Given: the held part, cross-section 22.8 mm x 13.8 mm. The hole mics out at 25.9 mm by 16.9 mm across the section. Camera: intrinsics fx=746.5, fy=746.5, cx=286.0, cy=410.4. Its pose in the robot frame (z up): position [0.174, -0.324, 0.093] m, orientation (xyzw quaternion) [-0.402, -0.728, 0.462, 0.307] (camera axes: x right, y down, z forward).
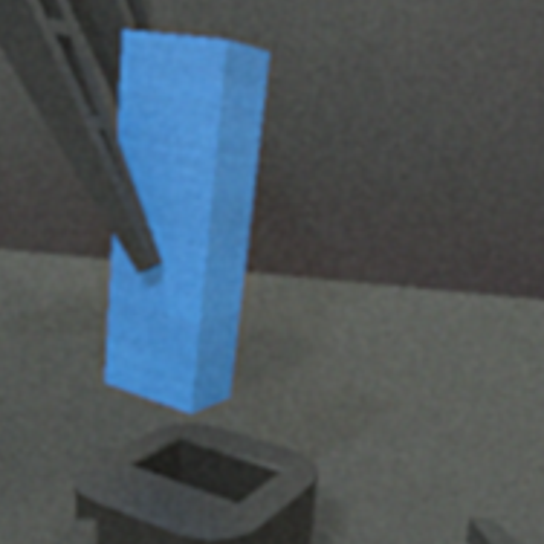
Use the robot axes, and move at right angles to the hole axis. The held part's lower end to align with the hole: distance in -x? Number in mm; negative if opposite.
-5.9
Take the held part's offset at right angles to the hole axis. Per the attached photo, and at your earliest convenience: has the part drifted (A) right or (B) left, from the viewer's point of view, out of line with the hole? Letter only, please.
B
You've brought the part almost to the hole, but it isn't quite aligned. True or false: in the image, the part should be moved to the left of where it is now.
False
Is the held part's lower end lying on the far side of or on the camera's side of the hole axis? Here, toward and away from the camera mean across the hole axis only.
Far side
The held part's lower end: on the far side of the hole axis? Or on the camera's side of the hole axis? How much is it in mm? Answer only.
Far side, 13.4 mm
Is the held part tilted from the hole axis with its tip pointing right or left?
Left
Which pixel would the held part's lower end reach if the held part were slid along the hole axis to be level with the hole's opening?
(167, 438)
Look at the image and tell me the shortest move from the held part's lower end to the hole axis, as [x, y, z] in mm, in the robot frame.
[5.9, 14.8, 0.0]
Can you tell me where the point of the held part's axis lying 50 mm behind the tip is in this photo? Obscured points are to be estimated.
(188, 145)
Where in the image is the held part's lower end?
(167, 389)
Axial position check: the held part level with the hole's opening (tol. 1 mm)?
No
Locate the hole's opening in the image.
(206, 466)
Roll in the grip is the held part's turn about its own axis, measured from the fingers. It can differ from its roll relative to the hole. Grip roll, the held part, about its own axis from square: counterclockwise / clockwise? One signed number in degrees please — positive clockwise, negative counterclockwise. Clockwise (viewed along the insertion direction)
0
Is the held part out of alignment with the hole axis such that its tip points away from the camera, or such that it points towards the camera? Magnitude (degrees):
Towards, 1°
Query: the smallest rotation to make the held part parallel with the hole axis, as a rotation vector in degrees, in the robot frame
[2, 3, 0]
